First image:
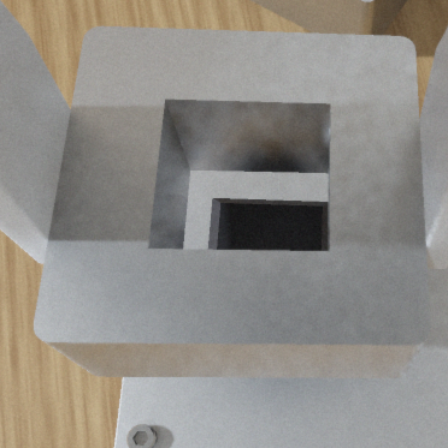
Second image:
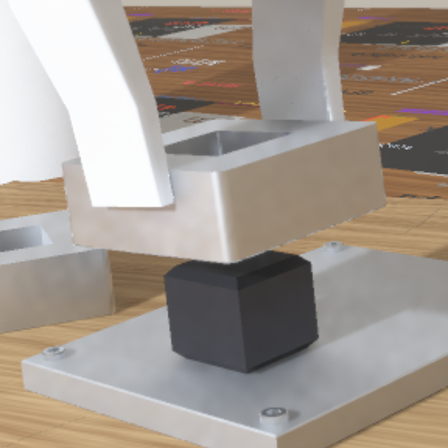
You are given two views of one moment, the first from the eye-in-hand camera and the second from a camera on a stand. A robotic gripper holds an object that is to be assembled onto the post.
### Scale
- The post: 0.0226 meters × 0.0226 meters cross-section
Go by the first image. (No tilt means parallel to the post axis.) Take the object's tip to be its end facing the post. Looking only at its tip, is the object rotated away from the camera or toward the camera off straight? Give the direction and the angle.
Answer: Toward the camera, 2.3°

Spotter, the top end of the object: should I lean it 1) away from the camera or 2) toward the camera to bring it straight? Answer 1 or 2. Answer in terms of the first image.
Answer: 2

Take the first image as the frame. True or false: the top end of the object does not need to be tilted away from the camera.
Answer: True

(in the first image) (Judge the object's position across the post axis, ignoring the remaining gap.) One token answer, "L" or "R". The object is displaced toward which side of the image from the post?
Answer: L

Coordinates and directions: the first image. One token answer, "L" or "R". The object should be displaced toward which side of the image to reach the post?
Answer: R
